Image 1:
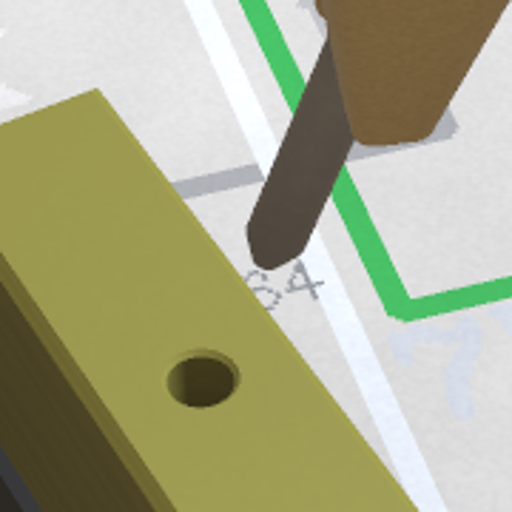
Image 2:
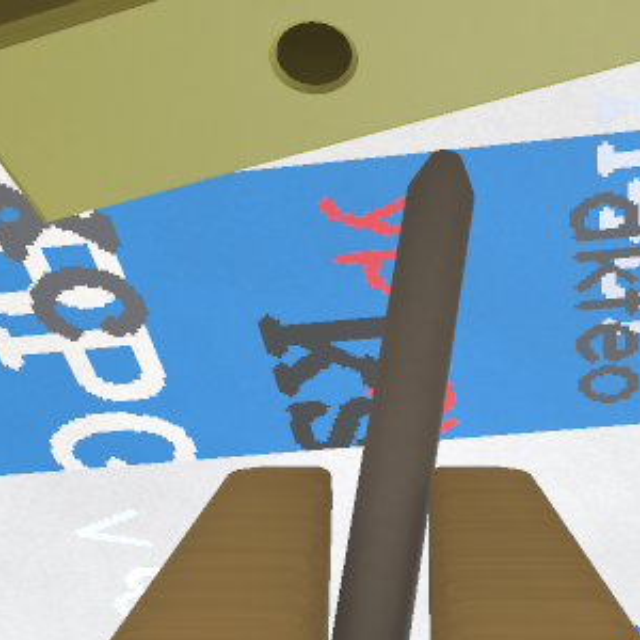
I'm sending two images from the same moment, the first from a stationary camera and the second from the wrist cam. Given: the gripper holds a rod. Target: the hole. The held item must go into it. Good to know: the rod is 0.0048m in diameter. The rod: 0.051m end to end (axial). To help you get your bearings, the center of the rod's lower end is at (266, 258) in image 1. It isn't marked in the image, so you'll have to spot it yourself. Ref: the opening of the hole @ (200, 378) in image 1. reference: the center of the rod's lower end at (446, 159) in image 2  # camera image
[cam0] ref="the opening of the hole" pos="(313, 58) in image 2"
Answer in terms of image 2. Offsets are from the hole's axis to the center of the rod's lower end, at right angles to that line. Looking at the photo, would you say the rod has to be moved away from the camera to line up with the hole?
No

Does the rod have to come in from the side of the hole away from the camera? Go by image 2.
Yes

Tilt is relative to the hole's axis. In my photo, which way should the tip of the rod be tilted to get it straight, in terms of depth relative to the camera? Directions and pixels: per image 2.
Away from the camera

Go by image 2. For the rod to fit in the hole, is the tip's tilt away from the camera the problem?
No

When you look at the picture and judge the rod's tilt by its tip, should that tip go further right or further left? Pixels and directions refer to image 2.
The tip should go further left.

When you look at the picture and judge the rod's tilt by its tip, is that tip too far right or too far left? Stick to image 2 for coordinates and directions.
The tip is too far right.

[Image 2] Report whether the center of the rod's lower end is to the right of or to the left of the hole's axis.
Right

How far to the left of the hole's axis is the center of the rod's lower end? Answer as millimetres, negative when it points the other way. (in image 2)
-9.2
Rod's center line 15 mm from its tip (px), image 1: (321, 133)
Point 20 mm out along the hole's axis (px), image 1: (193, 186)
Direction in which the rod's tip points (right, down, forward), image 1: [-0.20, 0.57, 0.80]
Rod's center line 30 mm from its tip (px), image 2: (382, 563)
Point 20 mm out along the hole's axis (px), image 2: (301, 274)
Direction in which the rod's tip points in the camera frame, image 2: [0.14, -0.93, 0.34]
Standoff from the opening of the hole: 2.5 mm
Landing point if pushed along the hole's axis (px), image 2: (445, 135)
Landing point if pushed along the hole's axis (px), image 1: (266, 281)
